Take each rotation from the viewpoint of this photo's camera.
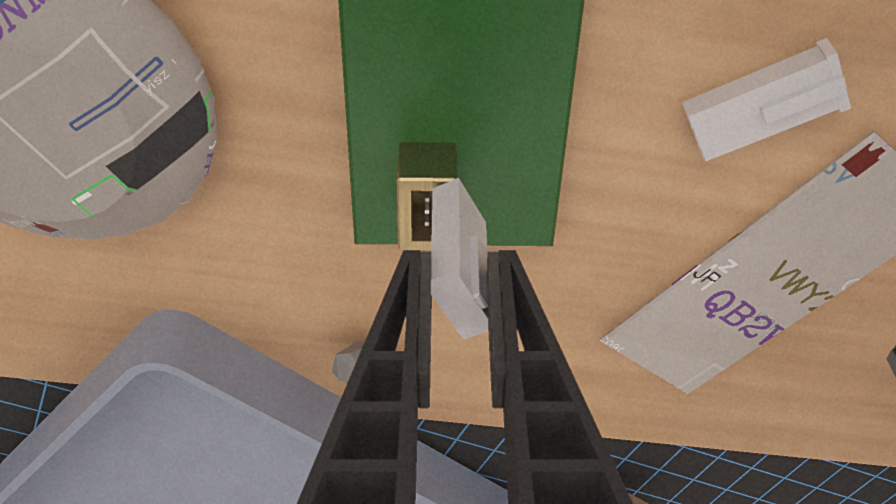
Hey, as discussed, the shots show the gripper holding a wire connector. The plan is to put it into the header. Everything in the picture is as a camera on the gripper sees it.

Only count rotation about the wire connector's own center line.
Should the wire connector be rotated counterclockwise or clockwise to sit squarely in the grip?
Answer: Clockwise
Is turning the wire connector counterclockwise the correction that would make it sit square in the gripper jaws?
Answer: No
